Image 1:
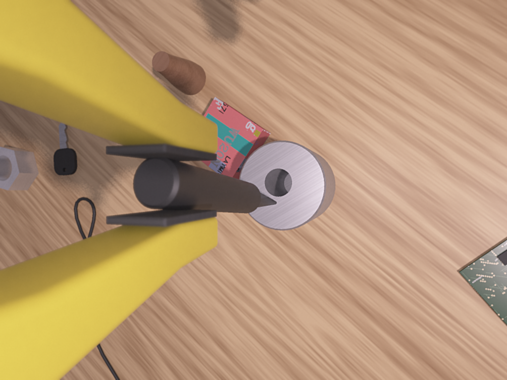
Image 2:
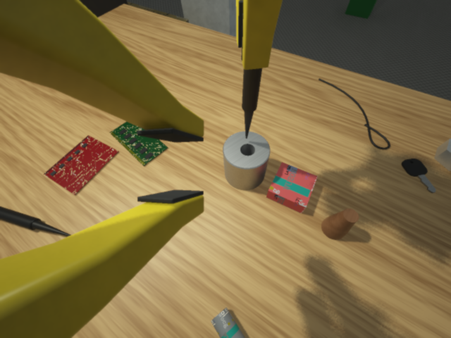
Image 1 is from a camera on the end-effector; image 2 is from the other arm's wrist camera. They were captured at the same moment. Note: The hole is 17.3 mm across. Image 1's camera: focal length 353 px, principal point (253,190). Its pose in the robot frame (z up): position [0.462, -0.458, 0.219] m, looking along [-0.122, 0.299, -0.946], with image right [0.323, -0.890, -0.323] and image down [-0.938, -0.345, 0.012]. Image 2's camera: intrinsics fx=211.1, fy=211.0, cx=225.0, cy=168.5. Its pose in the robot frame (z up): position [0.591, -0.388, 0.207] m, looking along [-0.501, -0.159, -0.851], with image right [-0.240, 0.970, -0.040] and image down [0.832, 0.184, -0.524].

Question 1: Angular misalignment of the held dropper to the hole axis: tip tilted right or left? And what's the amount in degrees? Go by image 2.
Left, 1°
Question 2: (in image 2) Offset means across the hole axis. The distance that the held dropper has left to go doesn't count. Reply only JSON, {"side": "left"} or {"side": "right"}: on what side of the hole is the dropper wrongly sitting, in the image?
{"side": "left"}
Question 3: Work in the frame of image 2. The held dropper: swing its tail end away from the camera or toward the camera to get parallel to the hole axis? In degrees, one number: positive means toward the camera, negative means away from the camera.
-5
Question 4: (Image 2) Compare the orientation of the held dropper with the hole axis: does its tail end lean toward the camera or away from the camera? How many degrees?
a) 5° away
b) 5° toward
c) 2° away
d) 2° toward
b
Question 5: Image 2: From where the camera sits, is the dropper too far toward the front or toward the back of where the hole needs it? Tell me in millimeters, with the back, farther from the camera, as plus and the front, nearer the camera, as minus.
+11.7 mm
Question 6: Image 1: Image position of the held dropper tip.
(275,202)
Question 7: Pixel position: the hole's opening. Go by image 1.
(278,182)
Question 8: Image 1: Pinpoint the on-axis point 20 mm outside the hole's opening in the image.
(268,182)
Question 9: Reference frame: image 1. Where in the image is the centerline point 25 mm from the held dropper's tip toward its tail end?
(262,200)
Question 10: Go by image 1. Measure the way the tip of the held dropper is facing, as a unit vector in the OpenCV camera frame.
[0.32, 0.08, 0.95]
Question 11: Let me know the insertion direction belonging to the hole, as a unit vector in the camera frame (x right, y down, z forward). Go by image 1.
[0.32, -0.01, 0.95]
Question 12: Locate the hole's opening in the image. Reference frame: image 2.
(247,149)
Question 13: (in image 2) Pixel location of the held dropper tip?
(246,137)
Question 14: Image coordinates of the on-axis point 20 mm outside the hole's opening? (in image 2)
(248,138)
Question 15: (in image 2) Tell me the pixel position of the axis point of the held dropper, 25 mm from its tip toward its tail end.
(247,124)
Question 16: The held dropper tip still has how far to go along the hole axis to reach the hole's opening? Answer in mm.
6.7 mm
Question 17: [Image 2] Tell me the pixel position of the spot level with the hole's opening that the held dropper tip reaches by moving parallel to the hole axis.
(246,141)
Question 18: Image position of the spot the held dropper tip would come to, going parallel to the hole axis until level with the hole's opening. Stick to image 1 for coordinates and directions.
(278,202)
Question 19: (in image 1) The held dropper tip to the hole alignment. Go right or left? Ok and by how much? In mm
Right, 0.1 mm
